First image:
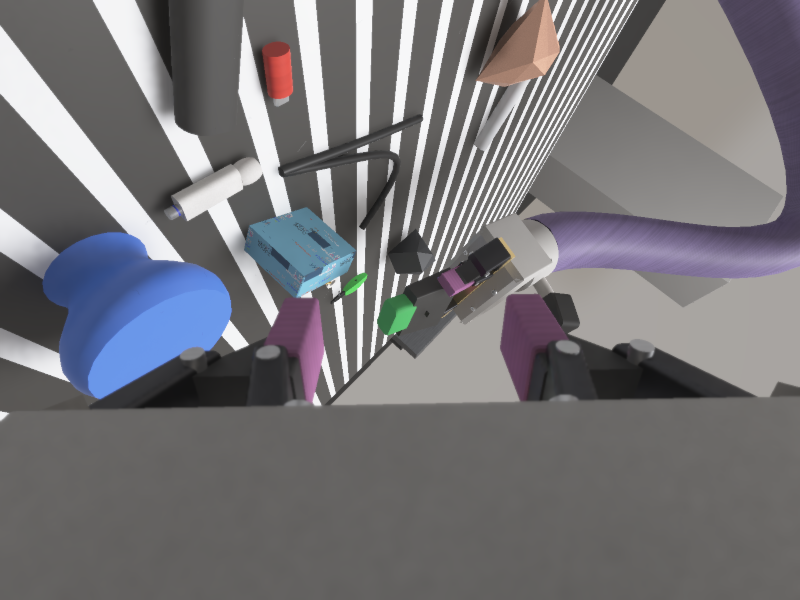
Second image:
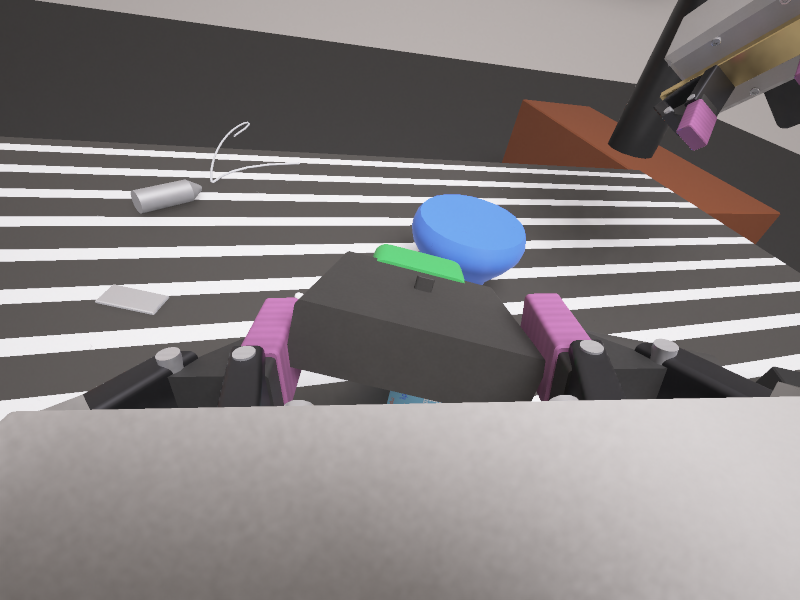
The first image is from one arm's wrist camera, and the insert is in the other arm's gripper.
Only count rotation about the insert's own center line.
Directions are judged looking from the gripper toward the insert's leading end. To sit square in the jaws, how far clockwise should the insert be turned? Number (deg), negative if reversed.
-15
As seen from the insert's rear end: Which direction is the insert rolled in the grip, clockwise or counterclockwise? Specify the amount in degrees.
clockwise, 15 degrees
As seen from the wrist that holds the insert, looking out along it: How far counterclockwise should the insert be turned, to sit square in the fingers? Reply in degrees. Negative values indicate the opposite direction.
+15
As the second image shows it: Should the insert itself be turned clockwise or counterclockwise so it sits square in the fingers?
counterclockwise
